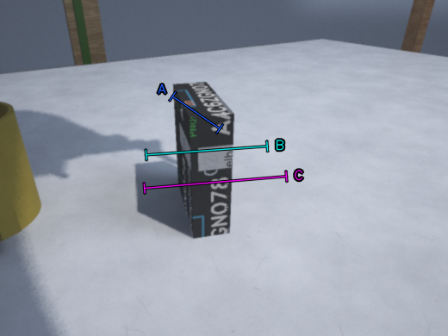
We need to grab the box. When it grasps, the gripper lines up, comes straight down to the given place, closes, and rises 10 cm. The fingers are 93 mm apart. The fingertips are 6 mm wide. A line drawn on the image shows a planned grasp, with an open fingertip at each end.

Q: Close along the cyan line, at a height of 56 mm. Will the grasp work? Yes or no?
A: Yes
